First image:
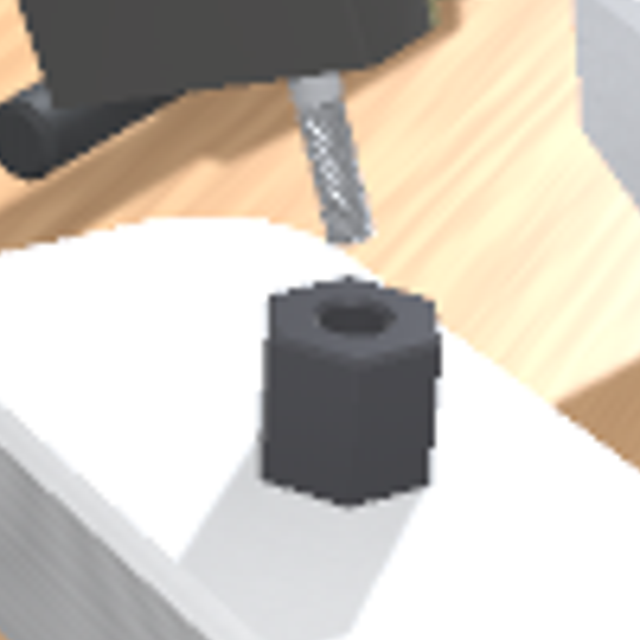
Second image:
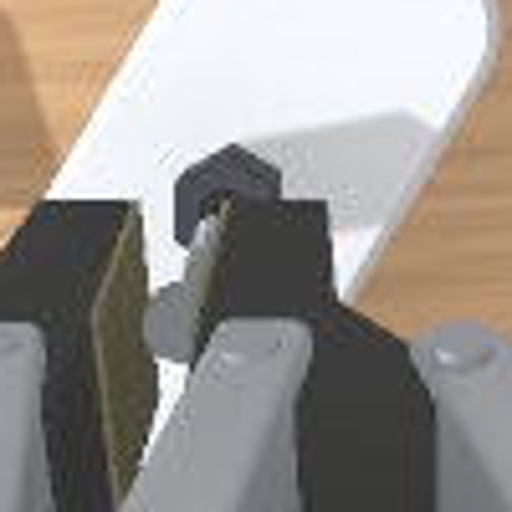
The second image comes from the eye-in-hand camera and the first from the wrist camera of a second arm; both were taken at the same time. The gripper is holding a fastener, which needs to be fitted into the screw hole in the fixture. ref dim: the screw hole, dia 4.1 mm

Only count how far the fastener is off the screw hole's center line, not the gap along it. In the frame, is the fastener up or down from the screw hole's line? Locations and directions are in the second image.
It's down from the line in the frame.

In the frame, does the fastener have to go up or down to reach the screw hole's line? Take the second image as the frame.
It has to go up in the frame.

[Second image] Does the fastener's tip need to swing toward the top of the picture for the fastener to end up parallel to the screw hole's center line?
No

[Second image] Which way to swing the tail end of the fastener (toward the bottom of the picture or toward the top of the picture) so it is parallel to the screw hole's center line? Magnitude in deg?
20° up

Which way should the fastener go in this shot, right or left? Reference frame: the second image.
It should go right.
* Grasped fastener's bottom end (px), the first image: (351, 240)
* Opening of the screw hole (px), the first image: (354, 316)
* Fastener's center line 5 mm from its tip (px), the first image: (332, 157)
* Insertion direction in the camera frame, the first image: [-0.04, 0.88, 0.48]
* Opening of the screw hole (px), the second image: (225, 213)
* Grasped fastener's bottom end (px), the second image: (212, 230)
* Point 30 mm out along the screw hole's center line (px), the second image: (192, 276)
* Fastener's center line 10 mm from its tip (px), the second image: (196, 288)
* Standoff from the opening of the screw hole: 4.3 mm
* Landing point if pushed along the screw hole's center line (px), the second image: (216, 222)
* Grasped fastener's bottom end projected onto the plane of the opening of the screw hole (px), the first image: (346, 306)

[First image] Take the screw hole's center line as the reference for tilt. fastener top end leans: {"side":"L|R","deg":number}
{"side":"L","deg":17}

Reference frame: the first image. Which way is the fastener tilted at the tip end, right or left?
Right
